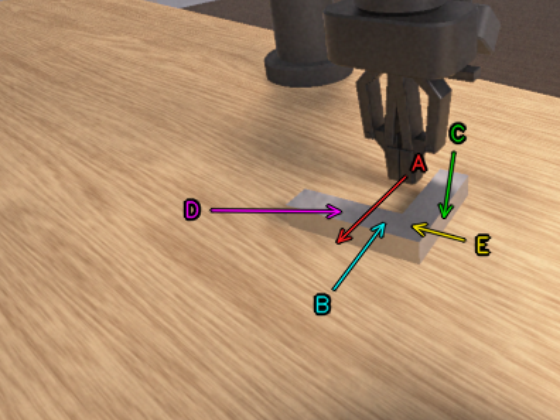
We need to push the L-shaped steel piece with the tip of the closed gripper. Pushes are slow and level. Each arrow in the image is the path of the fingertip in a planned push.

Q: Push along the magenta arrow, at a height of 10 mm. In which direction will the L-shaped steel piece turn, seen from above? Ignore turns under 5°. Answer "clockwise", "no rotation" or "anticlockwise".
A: no rotation
